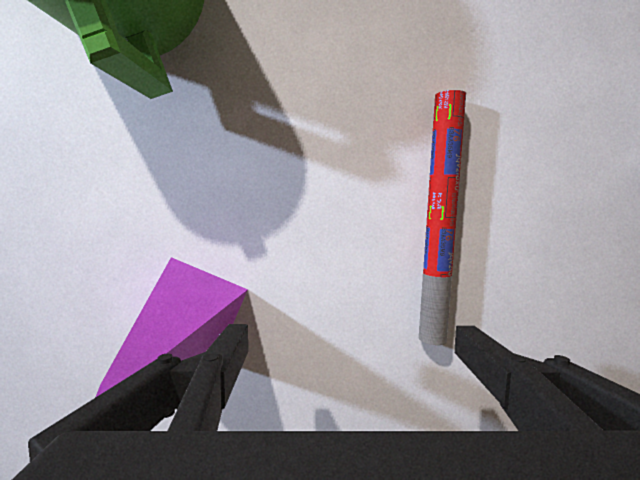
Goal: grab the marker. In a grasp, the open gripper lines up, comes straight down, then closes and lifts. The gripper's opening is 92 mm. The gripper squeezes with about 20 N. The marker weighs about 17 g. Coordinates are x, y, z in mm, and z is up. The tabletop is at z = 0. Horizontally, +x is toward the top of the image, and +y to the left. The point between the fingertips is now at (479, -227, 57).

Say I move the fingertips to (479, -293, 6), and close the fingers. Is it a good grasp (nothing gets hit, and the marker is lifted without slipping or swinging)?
Yes.

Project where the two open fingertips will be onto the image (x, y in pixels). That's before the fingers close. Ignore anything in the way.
(376, 302) and (529, 303)

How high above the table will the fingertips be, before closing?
6 mm
